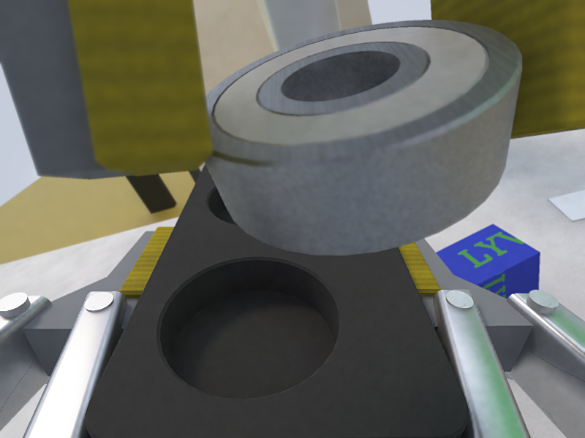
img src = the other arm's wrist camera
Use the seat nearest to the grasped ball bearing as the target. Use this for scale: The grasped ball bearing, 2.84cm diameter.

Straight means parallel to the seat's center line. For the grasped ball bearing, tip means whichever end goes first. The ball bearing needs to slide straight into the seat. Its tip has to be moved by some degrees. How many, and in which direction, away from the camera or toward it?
9 degrees, toward the camera.

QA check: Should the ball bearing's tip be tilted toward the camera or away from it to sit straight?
The tip should be tilted 9° toward the camera.

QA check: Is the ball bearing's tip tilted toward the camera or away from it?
The tip is tilted 9° away from the camera.

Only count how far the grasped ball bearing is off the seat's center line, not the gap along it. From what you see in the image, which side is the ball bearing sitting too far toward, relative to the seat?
The right

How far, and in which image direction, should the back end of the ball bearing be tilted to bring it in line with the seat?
14° to the right

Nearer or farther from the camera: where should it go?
farther

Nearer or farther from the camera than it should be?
nearer

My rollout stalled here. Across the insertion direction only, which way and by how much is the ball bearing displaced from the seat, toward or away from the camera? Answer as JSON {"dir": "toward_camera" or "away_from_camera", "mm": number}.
{"dir": "toward_camera", "mm": 5.9}
